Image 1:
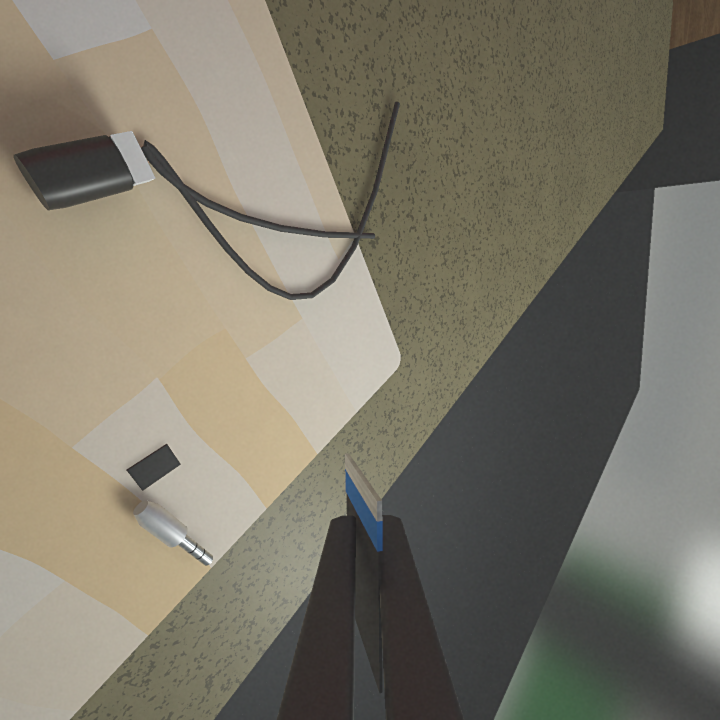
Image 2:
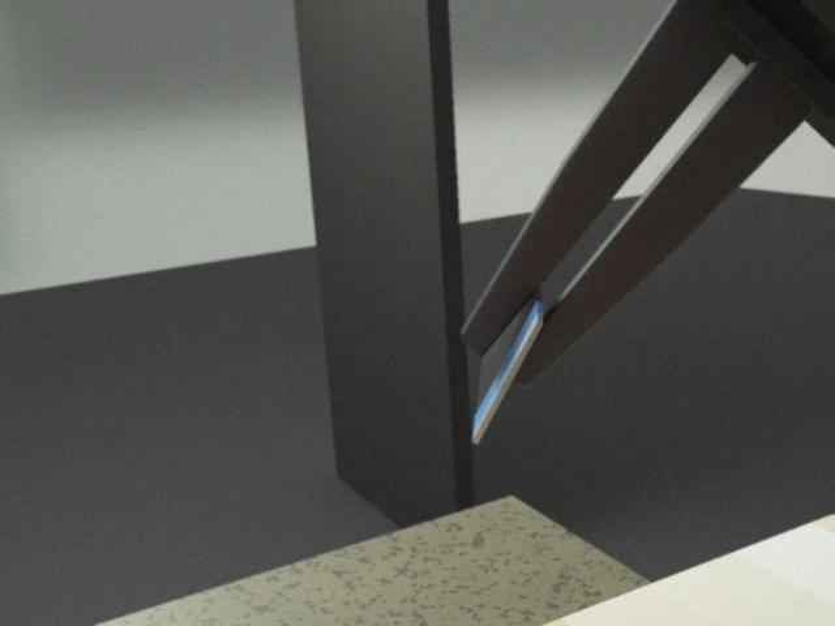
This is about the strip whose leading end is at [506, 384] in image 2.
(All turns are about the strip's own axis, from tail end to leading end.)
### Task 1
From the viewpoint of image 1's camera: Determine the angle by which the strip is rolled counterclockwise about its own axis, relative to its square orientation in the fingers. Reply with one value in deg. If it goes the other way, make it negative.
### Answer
16
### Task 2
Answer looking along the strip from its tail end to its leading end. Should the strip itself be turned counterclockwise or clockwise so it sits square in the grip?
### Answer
Counterclockwise
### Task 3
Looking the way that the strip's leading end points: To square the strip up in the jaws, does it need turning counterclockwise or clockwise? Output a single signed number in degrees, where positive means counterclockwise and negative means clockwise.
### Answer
16
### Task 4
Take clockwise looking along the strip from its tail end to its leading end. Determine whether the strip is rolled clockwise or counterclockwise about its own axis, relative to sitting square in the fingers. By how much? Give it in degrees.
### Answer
Clockwise, 16°
